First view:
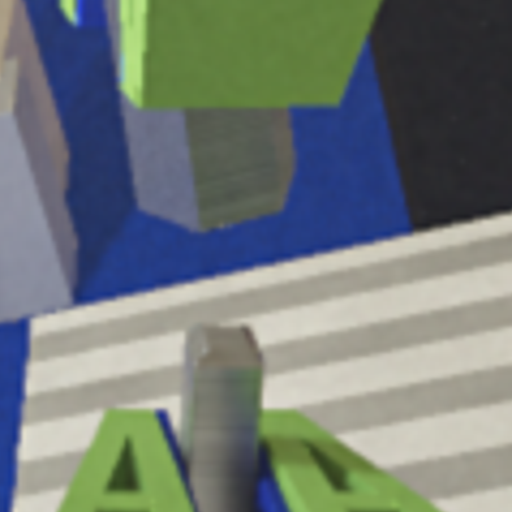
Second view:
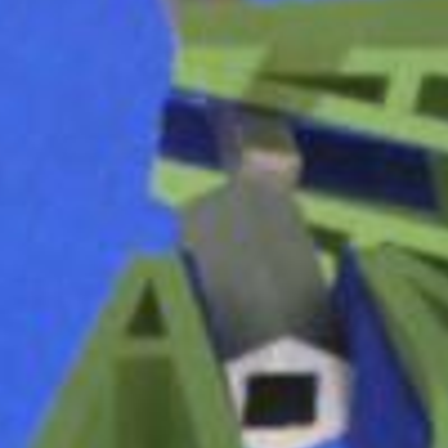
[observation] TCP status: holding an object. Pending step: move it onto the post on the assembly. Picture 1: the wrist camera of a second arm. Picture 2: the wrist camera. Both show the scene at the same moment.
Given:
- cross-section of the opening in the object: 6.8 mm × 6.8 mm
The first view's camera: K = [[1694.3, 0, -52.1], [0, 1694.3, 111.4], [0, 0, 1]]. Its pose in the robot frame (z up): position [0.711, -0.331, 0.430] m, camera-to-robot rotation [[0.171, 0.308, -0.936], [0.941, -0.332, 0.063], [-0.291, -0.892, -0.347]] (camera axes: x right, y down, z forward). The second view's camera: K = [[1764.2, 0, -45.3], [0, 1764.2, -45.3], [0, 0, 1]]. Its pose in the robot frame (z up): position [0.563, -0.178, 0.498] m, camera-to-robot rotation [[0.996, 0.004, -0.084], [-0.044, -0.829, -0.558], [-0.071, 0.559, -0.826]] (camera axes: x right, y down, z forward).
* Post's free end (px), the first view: (225, 335)
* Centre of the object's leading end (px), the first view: (217, 191)
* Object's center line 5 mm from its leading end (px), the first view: (211, 141)
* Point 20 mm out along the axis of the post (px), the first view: (239, 126)
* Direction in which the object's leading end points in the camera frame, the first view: [0.19, 0.88, 0.43]
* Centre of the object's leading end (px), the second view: (235, 232)
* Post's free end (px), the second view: (268, 185)
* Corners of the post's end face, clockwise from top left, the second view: (249, 159), (297, 166), (287, 210), (239, 203)
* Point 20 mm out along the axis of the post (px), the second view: (298, 273)
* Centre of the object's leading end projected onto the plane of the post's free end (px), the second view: (221, 183)
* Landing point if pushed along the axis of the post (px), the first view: (210, 308)
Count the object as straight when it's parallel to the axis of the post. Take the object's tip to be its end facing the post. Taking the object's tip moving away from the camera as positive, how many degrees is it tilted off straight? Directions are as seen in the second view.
-12°
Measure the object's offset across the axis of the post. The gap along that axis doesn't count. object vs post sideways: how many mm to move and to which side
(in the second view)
5 mm, right
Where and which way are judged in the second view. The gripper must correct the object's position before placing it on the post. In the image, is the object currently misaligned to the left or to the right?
To the left
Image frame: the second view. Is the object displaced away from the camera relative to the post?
No
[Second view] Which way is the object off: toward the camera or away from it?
Toward the camera, 2 mm.
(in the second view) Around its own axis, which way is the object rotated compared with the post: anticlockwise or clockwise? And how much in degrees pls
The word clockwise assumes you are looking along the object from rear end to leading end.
Anticlockwise, 10°
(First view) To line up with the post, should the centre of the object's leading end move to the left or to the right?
Right
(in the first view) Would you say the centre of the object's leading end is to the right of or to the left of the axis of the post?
Left
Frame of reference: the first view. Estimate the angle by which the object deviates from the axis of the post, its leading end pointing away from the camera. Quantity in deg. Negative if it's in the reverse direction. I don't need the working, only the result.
7
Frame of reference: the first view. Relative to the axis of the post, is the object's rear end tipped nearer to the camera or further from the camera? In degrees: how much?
Nearer, 7°
